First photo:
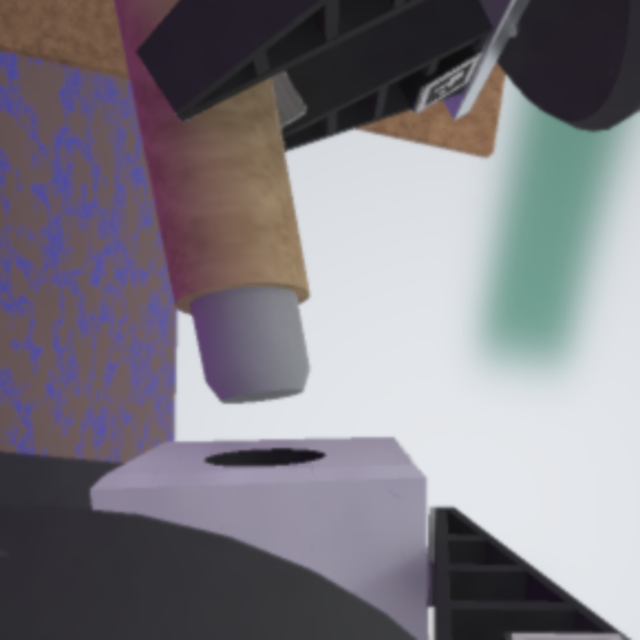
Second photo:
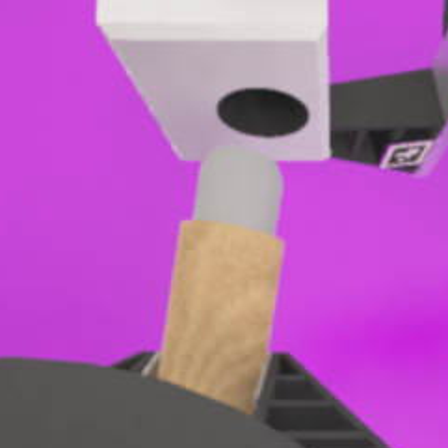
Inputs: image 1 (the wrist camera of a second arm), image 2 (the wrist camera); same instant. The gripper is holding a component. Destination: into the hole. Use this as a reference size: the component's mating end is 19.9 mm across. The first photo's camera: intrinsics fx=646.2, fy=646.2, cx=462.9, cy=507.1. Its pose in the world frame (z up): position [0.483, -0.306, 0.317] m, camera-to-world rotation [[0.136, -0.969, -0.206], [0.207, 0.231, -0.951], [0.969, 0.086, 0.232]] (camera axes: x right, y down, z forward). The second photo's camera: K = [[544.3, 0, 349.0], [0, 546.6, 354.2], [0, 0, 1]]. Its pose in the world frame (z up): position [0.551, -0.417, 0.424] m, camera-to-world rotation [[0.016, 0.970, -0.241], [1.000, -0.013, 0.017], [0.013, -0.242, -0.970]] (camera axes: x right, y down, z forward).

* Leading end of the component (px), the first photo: (262, 396)
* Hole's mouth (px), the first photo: (266, 456)
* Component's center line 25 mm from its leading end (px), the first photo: (238, 266)
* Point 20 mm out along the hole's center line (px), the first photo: (258, 350)
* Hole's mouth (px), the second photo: (263, 114)
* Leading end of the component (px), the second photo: (245, 158)
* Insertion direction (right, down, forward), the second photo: [-0.01, -0.99, 0.11]
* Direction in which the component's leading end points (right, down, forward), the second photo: [0.16, -0.99, -0.02]
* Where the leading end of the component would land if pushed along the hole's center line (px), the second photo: (245, 115)
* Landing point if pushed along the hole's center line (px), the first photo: (267, 453)

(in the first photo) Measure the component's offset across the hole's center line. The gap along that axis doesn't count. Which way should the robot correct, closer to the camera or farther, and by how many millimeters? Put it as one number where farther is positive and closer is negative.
-5 mm

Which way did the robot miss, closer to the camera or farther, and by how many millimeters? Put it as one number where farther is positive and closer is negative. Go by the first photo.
+5 mm

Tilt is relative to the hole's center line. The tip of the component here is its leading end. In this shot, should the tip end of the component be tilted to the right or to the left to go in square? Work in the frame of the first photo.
It should be tilted to the left.

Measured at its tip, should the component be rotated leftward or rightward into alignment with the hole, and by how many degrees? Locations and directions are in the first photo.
Leftward, 7°

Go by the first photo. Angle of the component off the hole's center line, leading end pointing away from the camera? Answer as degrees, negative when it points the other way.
-10

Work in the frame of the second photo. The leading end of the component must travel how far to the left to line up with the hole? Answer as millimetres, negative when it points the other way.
-4
